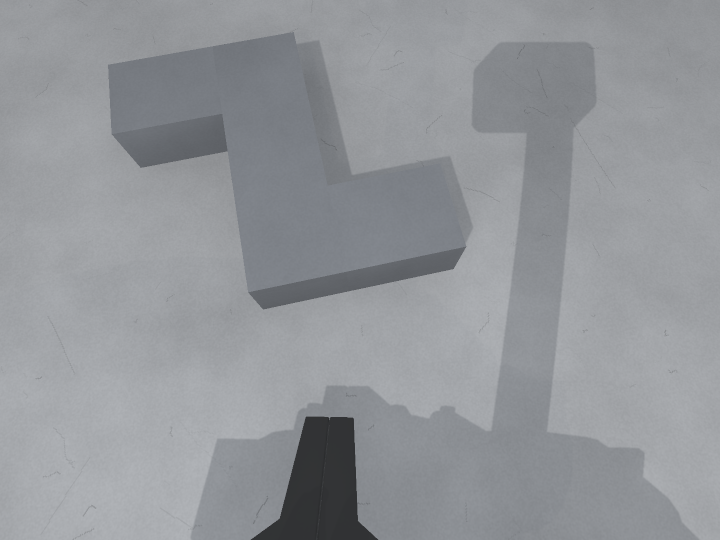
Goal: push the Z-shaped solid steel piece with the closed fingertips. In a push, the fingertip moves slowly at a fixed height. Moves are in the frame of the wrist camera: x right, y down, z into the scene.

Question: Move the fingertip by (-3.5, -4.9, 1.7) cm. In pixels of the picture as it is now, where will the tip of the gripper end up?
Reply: (226, 262)

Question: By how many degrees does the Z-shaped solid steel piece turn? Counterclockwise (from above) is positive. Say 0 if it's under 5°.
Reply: -12
